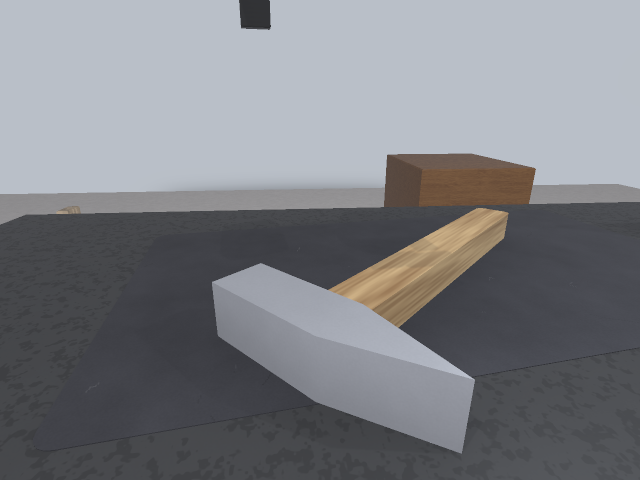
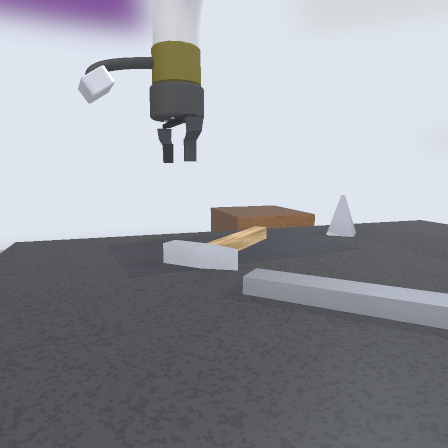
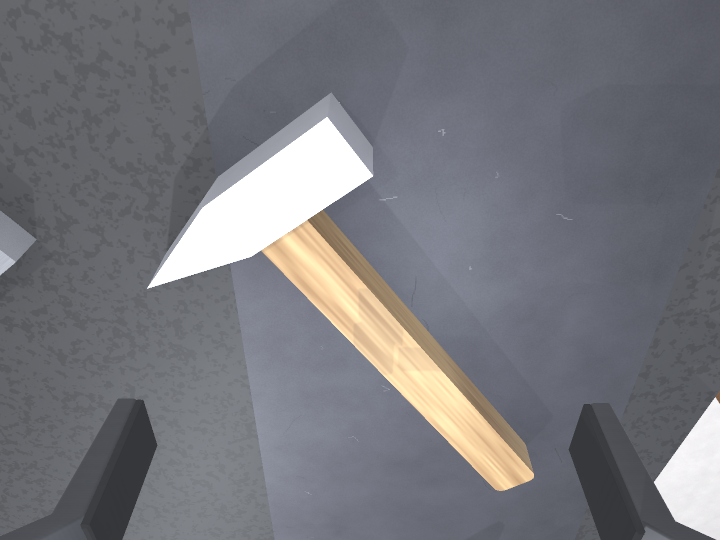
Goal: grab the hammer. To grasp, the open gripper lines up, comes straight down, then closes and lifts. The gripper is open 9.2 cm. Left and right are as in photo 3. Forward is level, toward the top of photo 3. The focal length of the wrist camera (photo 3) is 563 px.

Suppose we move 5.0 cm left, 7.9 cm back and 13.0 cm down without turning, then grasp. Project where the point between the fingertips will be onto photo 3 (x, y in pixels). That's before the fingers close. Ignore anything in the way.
(261, 319)

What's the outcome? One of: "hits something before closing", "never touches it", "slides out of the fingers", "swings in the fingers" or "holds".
hits something before closing
